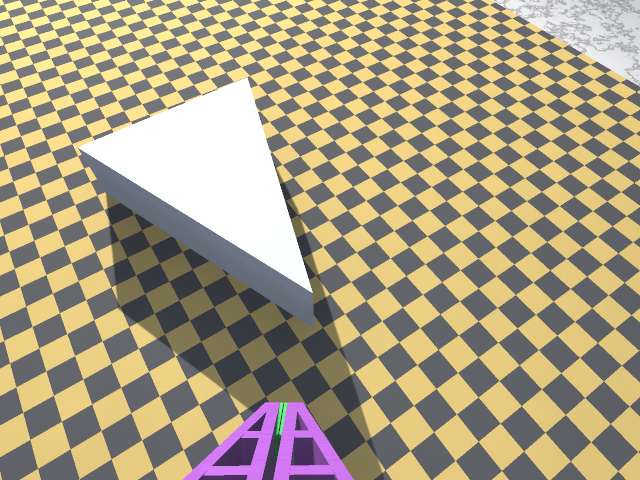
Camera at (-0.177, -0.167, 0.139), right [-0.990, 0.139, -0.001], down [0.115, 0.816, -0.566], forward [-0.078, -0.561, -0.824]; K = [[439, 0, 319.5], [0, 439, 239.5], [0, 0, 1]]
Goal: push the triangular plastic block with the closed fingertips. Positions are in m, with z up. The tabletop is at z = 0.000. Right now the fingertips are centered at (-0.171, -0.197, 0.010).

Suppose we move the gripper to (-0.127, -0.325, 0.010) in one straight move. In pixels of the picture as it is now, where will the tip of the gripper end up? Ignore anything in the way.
(156, 124)

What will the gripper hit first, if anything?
The triangular plastic block
